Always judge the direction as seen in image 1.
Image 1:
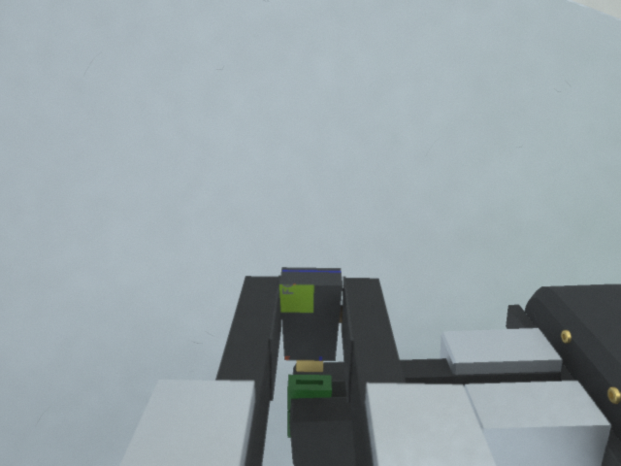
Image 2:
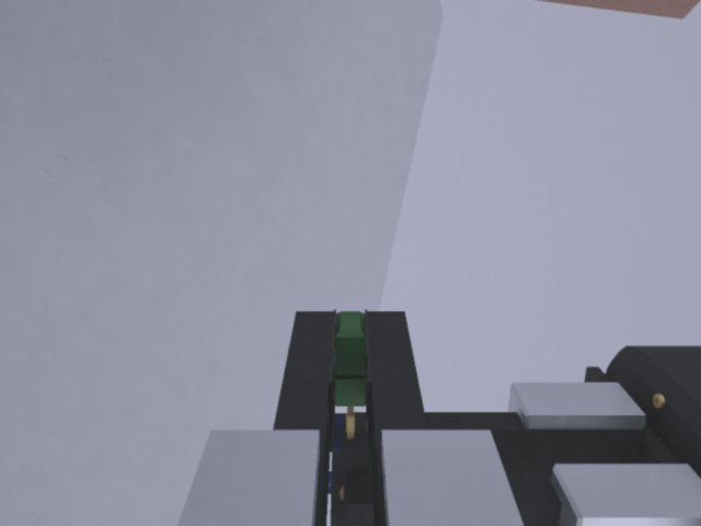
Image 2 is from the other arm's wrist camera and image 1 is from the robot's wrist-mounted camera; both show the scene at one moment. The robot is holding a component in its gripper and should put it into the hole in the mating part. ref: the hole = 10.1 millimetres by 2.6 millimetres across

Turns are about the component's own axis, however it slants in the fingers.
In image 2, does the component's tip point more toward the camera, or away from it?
Toward
